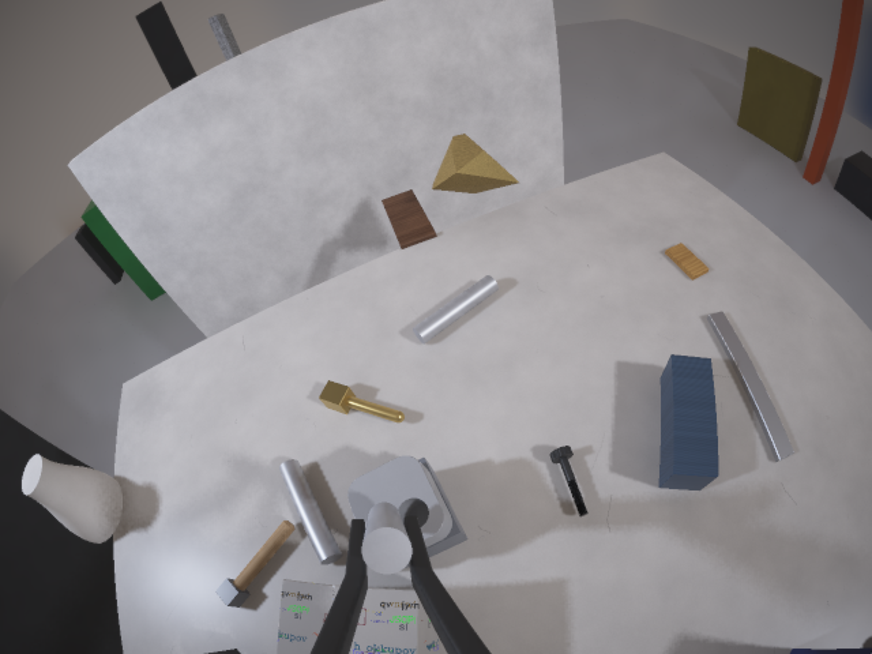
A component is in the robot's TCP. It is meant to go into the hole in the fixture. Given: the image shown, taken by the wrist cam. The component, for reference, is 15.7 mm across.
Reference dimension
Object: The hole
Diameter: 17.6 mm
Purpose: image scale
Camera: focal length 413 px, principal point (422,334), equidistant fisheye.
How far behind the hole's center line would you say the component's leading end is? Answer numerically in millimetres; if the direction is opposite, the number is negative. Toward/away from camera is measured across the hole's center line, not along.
6.2
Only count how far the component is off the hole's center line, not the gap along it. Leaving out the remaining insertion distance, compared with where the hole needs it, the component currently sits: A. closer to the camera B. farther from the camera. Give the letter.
B
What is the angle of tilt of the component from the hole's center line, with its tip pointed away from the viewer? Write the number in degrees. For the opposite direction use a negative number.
28
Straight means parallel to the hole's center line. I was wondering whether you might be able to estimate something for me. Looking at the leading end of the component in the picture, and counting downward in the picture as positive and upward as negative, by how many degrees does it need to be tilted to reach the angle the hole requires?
+6°
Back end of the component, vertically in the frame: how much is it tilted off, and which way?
6°, down
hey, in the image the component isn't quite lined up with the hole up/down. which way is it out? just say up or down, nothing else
down
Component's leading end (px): (384,517)
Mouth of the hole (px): (412,513)
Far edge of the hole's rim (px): (399,506)
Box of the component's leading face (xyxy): [368, 502, 400, 532]
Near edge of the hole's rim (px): (427,520)
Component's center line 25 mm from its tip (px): (384,525)
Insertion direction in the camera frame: [0.28, 0.56, 0.78]
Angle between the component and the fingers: 35 degrees
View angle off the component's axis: 8 degrees
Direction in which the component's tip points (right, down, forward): [-0.10, 0.30, 0.95]
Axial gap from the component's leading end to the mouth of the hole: 16.5 mm
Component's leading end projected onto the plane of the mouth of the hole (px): (395,522)
